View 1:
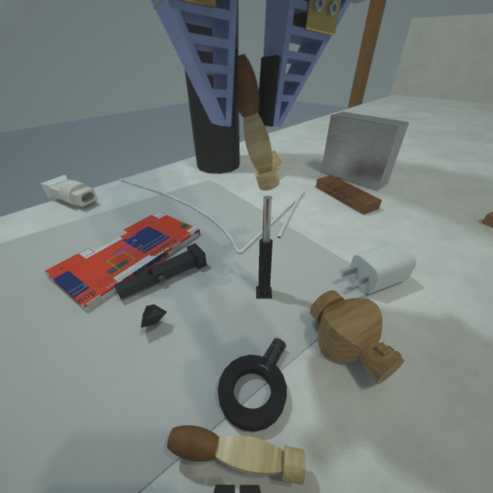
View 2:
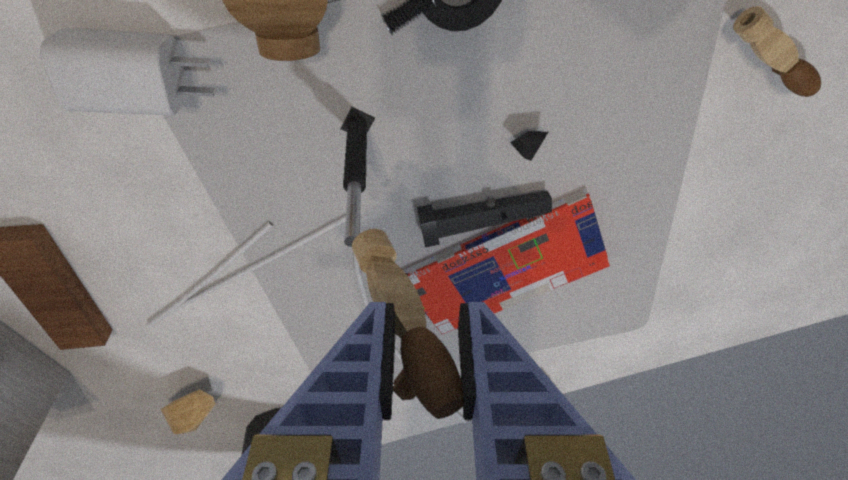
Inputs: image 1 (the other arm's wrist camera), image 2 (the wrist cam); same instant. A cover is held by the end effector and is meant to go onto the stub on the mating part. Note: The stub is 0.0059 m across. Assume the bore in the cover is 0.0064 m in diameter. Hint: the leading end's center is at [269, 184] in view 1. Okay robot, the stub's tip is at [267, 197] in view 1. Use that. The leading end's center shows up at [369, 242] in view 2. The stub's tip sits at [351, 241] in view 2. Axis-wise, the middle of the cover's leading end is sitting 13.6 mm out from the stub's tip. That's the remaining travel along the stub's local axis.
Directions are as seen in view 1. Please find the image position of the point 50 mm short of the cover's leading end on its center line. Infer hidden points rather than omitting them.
[244, 92]
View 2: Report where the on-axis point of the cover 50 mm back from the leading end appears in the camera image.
[427, 363]
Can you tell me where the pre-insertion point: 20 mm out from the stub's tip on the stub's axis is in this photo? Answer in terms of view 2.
[350, 282]
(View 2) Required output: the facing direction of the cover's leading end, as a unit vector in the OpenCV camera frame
[-0.39, -0.66, 0.64]
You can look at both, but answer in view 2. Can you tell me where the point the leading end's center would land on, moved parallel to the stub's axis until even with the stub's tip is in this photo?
[369, 215]
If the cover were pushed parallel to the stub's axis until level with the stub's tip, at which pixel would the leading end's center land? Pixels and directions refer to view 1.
[268, 206]
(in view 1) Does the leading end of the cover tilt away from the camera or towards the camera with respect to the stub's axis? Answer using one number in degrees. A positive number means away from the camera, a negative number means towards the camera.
10
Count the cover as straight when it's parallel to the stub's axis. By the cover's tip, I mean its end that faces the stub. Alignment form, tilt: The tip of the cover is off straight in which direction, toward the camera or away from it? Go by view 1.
The tip is off straight by 10° away from the camera.
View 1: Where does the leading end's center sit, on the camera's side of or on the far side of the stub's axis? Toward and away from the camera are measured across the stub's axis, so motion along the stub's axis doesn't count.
camera's side
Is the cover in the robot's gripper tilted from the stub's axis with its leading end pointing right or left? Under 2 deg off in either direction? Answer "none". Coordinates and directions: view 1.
right
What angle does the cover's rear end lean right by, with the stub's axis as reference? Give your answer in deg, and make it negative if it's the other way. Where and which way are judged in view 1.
-16
